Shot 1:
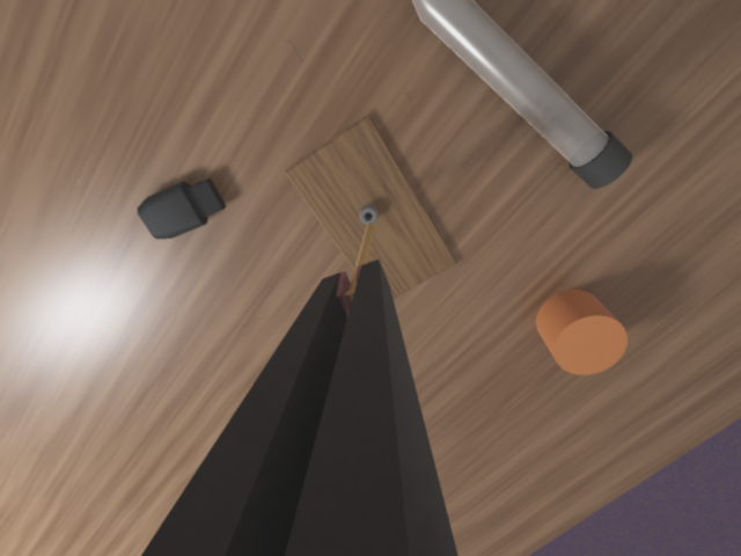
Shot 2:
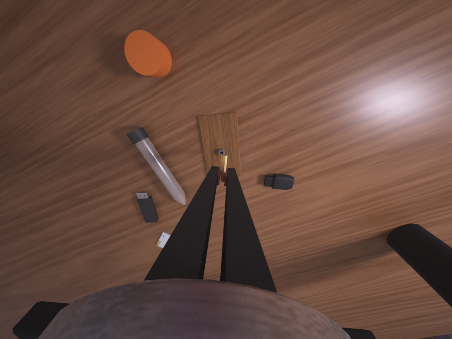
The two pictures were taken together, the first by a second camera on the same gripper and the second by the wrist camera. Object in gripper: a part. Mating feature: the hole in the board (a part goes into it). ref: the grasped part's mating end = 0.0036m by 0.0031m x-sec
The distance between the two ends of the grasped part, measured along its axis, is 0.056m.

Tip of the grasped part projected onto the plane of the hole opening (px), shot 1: (371, 218)
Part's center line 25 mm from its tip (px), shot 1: (364, 253)
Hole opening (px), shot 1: (368, 216)
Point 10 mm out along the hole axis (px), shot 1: (367, 224)
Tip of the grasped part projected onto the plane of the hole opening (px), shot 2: (220, 152)
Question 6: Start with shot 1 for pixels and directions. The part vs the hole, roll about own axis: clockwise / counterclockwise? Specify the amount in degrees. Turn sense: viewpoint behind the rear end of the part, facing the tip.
Unclear from this view: probably between 31° clockwise and 3° counterclockwise. A closer look or another angle would help.
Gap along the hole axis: 10.1 mm
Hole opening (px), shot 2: (221, 153)
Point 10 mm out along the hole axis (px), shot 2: (221, 156)
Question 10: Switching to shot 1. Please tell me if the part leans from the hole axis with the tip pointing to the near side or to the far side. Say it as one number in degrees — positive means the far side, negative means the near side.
-3
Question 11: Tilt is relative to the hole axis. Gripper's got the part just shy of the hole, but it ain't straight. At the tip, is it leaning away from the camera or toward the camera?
Toward
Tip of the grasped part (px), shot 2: (220, 155)
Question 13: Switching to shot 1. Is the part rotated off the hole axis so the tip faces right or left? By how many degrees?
4° right
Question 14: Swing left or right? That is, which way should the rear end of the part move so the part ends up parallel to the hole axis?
Right
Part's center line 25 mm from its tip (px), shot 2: (221, 164)
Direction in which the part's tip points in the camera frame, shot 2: [-0.07, -0.41, 0.91]
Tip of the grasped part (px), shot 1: (370, 226)
